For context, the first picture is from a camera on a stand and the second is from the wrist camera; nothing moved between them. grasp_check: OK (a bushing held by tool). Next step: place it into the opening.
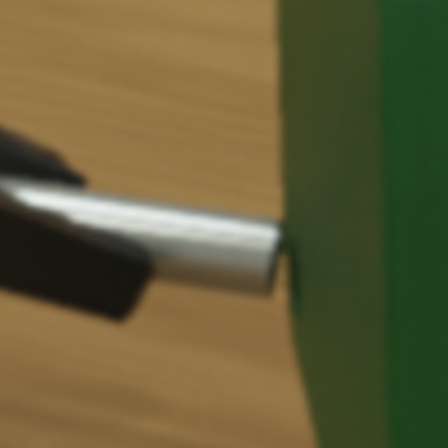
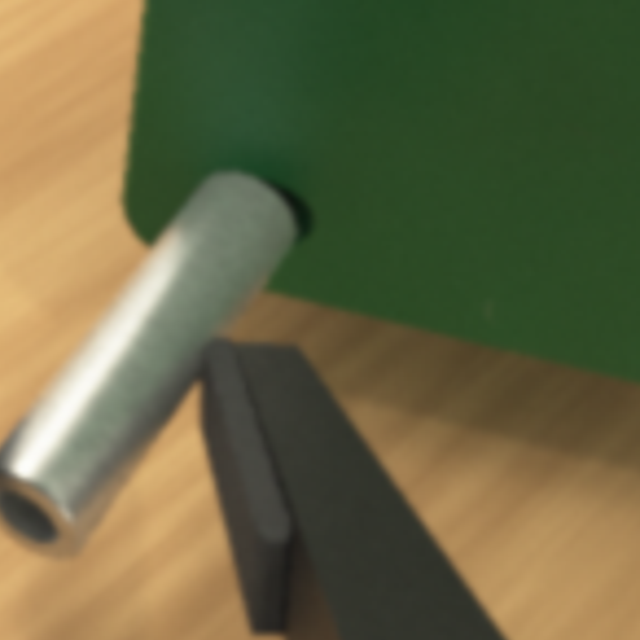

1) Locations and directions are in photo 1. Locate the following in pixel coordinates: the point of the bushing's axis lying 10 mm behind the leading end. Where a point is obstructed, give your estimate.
[158, 242]

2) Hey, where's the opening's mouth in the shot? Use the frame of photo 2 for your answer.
[259, 214]

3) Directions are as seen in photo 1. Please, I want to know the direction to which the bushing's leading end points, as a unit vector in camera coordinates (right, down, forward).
[0.97, 0.14, -0.22]

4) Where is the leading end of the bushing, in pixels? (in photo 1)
[275, 259]

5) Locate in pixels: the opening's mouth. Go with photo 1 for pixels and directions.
[294, 278]

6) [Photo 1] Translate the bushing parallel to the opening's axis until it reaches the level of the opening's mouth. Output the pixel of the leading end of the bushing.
[293, 258]

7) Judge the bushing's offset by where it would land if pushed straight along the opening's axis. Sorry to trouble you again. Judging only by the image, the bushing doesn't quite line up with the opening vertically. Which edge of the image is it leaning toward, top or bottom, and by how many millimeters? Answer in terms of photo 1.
Top, 2 mm

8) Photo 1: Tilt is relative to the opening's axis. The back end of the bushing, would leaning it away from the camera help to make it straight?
No

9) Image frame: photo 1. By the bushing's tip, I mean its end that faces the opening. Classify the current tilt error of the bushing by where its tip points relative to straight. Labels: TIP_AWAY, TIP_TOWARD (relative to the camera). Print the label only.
TIP_TOWARD

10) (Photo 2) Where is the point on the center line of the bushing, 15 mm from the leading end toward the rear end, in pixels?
[129, 374]

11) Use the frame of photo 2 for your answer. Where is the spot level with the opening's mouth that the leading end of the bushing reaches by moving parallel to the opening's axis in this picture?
[250, 197]

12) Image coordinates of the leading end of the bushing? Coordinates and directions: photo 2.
[245, 215]

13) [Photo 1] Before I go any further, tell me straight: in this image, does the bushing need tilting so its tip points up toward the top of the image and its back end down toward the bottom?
Yes

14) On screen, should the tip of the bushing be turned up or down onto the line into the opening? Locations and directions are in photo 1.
up

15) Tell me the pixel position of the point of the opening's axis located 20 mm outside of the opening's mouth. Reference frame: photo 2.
[195, 485]

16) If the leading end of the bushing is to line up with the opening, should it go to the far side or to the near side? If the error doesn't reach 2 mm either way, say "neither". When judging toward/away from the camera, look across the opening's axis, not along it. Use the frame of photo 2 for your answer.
neither
